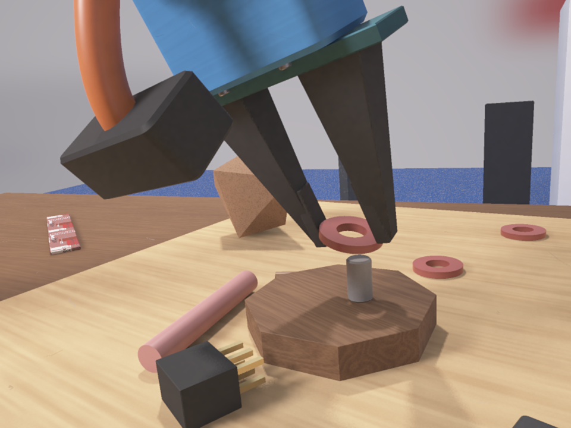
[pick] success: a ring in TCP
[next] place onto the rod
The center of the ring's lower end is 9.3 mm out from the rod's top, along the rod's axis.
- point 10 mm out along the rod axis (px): (357, 237)

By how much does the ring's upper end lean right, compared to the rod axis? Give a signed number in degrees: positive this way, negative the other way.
8

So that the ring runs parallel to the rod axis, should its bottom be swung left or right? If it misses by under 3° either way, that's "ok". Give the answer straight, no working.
right
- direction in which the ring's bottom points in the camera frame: [-0.04, 0.90, 0.43]
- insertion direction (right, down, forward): [0.08, 0.97, 0.23]

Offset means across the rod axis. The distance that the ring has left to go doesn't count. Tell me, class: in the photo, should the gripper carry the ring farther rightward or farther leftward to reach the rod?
It should carry it farther rightward.

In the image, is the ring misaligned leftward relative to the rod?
Yes

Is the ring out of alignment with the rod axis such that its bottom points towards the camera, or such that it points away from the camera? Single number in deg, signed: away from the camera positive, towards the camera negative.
11
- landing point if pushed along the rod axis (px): (351, 257)
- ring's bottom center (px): (350, 238)
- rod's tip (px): (358, 258)
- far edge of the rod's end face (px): (358, 254)
